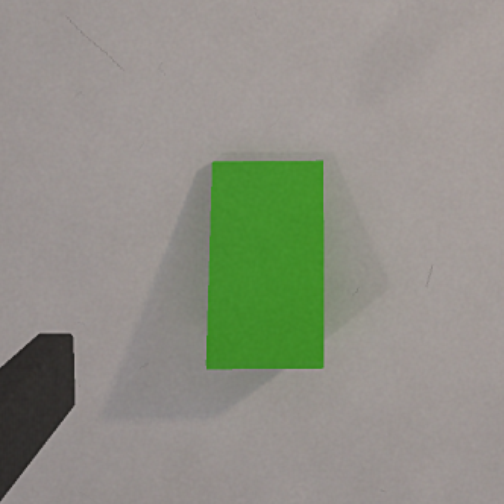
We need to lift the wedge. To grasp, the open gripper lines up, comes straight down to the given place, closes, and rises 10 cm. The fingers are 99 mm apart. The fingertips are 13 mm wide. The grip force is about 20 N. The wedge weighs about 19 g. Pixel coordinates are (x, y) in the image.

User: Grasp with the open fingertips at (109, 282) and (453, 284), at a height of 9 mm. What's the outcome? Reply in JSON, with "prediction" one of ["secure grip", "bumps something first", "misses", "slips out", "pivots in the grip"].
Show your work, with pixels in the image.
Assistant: Way in: clear.
The fingers overlap it by 7 mm from their tips.
Width at the pads: 32 mm
Once gripped, the pads press on it head-on.
Weight: about 19 g
Center of mass: (268, 281), 0 mm horizontally from the middle of where it's gripped
The pads can hold that.
Answer: {"prediction": "secure grip"}
